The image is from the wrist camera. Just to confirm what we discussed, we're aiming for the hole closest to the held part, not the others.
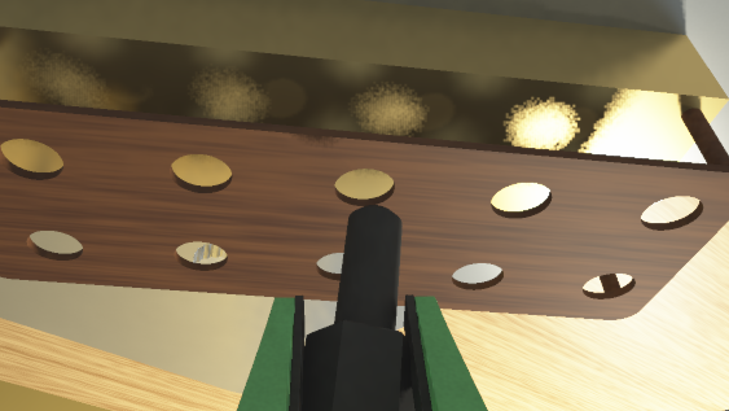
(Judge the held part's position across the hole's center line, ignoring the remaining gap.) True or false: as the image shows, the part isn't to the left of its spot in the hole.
True
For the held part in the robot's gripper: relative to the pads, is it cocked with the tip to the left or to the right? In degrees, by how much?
8° right
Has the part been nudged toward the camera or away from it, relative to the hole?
Toward it
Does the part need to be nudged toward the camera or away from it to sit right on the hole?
Away from it
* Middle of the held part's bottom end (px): (375, 215)
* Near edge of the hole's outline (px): (363, 168)
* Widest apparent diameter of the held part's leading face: 37 px
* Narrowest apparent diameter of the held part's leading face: 21 px
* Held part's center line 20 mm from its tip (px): (367, 301)
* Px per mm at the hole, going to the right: 4.3
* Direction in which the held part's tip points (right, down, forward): [0.15, -0.70, 0.70]
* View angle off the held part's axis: 56°
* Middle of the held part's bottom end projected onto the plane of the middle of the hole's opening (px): (373, 181)
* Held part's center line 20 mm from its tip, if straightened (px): (382, 301)
